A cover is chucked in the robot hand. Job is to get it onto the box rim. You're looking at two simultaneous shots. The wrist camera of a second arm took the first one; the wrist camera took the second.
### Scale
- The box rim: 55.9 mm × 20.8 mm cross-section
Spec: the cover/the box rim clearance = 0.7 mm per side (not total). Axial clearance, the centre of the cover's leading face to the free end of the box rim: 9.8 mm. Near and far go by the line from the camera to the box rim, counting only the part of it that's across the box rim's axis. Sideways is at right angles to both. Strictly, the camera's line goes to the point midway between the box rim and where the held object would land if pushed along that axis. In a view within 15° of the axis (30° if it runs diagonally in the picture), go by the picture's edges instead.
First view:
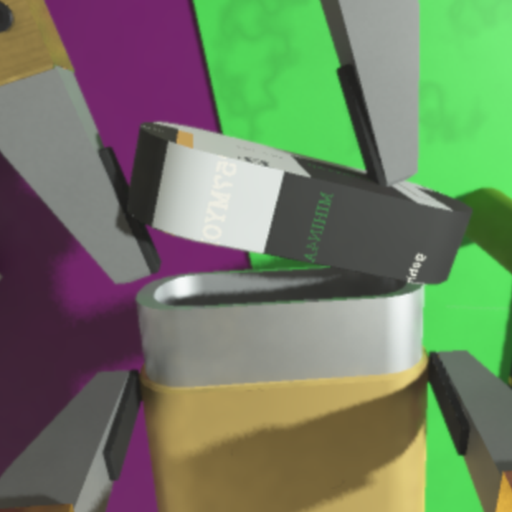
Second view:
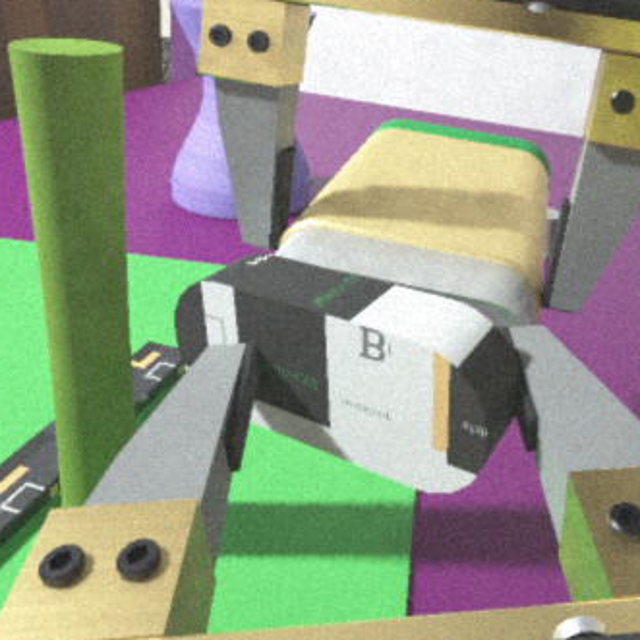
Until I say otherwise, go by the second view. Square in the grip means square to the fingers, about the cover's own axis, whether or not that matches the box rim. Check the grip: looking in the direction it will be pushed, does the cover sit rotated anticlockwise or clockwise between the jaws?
It sits rotated clockwise between the jaws.
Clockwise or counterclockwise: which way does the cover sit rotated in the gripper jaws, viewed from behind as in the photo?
Clockwise
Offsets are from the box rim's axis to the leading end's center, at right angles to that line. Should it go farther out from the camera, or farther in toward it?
Farther out from the camera, 2 mm.
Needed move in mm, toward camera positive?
-2 mm
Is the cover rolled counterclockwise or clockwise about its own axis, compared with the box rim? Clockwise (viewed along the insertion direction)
Counterclockwise
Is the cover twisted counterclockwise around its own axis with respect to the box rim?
Yes
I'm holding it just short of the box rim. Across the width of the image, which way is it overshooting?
To the left.
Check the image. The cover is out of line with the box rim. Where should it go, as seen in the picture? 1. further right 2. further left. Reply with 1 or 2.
1
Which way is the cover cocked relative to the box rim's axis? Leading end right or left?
Right
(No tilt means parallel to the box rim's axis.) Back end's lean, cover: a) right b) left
b
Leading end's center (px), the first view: [295, 239]
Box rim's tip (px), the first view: [281, 284]
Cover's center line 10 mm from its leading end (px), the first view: [309, 188]
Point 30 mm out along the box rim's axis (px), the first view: [273, 129]
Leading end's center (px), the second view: [358, 341]
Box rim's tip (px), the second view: [386, 327]
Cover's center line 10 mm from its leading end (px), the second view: [325, 369]
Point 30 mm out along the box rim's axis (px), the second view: [339, 433]
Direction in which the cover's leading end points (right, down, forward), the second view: [0.48, -0.30, 0.82]
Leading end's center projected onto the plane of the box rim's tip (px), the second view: [372, 312]
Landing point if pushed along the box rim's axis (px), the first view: [297, 288]
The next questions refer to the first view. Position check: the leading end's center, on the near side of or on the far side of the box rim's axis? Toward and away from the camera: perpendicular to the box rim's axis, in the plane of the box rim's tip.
Near side
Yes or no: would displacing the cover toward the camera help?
No
